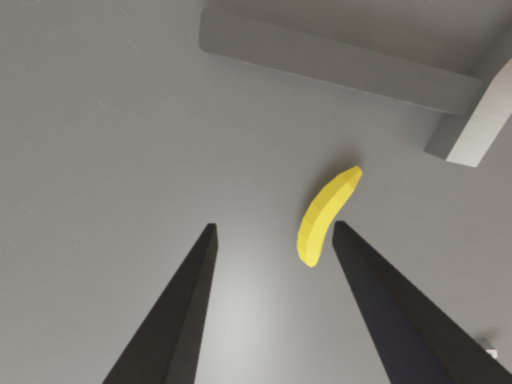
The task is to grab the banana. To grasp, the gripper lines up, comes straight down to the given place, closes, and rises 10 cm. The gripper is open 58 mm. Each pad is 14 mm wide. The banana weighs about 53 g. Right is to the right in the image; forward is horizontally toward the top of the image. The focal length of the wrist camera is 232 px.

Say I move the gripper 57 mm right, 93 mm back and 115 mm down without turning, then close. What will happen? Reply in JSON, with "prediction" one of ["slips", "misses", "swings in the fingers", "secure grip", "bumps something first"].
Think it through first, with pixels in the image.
Open fingertips: (288, 241) and (339, 240)
Their height above the table: 10 mm
Way in: clear.
The fingers overlap it by 15 mm from their tips.
Width at the pads: 28 mm
Once gripped, the pads press on it head-on.
Weight: about 53 g
Center of mass: (320, 221), 31 mm horizontally from the middle of where it's gripped
The pads can hold that.
Answer: {"prediction": "secure grip"}
